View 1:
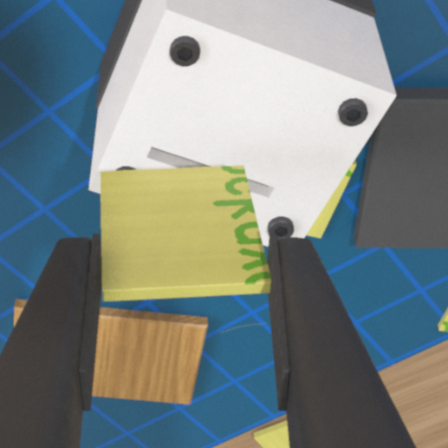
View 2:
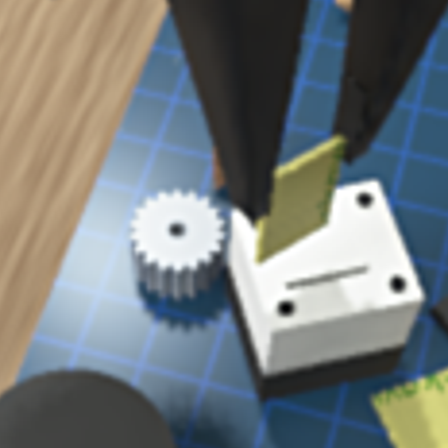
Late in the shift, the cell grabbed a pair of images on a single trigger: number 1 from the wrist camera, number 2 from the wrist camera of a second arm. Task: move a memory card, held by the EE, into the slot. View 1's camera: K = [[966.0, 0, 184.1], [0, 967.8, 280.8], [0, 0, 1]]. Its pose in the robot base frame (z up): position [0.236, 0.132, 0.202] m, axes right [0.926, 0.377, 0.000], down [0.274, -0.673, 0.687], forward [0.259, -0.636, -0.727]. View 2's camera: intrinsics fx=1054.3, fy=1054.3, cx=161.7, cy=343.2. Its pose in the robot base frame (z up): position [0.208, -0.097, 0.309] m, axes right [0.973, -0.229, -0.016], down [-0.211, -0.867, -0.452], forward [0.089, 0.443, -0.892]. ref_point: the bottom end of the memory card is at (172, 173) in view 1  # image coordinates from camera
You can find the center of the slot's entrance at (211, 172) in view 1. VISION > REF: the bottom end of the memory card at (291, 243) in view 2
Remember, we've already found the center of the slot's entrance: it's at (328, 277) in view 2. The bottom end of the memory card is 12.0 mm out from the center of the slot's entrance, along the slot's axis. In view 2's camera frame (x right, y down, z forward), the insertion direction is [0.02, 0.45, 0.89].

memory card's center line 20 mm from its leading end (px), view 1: (181, 242)

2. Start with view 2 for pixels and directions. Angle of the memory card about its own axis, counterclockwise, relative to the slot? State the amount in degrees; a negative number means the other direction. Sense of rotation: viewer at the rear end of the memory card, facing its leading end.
22

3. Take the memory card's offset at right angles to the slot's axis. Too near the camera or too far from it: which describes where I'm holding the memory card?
Too far from it.

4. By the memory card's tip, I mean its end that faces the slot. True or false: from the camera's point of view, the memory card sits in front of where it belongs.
False
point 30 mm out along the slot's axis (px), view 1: (215, 286)
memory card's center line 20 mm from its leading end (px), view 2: (299, 192)

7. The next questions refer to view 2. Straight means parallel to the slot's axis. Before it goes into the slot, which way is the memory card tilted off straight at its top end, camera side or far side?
Far side

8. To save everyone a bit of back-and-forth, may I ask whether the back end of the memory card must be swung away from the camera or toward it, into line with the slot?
Toward
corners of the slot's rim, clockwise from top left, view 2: (283, 282), (369, 264), (373, 272), (286, 290)
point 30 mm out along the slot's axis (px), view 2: (343, 215)
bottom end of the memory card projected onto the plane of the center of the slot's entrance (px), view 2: (287, 267)

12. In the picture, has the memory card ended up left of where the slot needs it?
Yes
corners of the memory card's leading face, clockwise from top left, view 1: (100, 170), (243, 164), (243, 175), (100, 181)
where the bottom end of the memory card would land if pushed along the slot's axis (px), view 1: (173, 131)

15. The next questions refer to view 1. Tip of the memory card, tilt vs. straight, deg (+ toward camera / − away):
-5°

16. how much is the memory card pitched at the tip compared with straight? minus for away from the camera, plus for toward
-5°

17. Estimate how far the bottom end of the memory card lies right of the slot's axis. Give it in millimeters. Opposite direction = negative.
-7

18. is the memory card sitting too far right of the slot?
no
